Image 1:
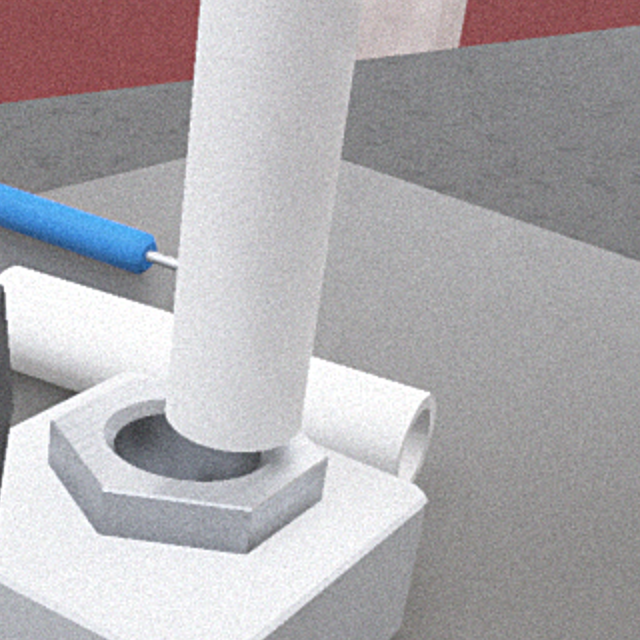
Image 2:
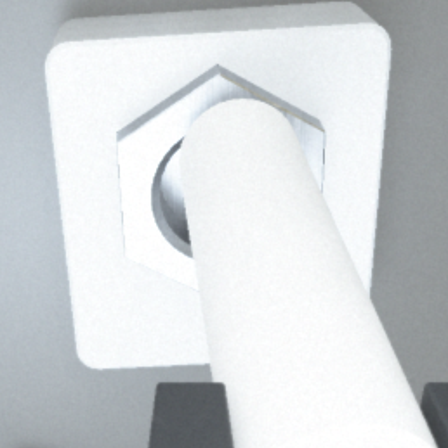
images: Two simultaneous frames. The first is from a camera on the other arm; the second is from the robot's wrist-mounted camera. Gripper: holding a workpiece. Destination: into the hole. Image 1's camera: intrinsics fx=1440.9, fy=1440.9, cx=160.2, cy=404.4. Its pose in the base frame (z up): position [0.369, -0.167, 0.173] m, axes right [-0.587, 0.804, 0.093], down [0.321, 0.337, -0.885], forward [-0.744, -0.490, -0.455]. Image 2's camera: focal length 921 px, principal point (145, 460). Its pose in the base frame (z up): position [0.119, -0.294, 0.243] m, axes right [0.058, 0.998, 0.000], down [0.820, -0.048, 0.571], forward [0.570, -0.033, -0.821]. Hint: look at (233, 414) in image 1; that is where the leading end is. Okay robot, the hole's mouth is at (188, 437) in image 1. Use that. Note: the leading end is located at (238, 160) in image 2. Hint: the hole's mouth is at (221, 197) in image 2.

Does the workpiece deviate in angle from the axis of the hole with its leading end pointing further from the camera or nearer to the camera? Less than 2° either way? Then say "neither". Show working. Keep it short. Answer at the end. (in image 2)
If it were straight, the workpiece would be seen about 18° from end-on
It's seen about 22° from end-on
Its rear end leans 22 - 18 = 4° further from the camera, so its leading end points nearer to the camera
Answer: nearer

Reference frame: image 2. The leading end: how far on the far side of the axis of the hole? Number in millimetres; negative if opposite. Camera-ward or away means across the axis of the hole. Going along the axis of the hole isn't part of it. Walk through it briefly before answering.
Image 2: leading end at (238, 160), hole at (221, 197)
Image 1: leading end at (233, 414), hole at (188, 437)
Let g be the gap along the axis, d the offset away from image 2's camera, and s the offset to the right in image 2
s ≈ 5.1 mm
In image 2 it looks -6.2 mm out along the axis: 0.33 g + 0.94 d - 0.04 s = -6.2
In image 1 it looks 5.0 mm out along the axis: 0.88 g - 0.45 d - 0.16 s = 5.0
Solving: g = 2.8 mm, d = -7.4 mm
Answer: -7.4

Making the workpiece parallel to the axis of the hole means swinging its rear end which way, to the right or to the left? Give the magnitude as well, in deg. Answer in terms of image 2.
left, 1°

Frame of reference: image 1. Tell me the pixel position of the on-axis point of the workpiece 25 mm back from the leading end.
(248, 285)

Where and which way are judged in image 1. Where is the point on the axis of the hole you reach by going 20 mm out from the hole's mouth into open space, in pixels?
(201, 331)

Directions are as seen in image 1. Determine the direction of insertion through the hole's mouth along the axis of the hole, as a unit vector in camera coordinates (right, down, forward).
[-0.09, 0.89, 0.46]

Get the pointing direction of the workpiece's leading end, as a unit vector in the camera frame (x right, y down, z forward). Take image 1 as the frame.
[-0.07, 0.85, 0.52]

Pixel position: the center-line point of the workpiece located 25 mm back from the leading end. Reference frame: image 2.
(254, 212)

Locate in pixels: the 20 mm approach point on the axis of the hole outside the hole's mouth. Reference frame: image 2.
(228, 232)

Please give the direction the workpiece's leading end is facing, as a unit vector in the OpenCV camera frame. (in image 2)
[-0.03, -0.63, 0.78]

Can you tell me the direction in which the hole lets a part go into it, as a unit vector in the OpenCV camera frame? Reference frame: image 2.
[0.00, -0.57, 0.82]

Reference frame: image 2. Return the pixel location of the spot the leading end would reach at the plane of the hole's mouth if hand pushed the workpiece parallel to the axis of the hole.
(237, 155)

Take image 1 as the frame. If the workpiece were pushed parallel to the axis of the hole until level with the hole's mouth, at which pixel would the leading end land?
(231, 428)

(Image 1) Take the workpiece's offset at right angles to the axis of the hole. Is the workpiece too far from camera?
Yes

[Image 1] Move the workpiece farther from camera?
No
